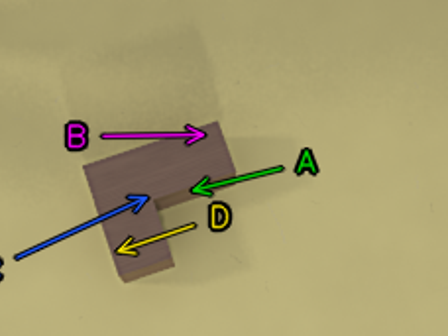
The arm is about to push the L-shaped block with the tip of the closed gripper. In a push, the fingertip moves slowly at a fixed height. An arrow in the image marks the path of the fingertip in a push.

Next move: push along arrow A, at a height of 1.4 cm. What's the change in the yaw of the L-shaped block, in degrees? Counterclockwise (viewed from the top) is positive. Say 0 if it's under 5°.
0
